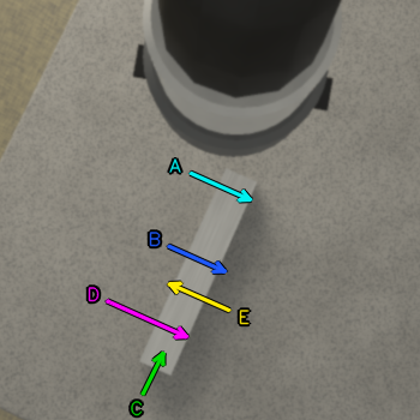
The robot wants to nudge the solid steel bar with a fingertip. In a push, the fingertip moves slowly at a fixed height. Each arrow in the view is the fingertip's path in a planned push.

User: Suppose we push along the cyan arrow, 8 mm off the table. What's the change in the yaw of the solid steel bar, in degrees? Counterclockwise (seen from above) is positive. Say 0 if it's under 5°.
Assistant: -20
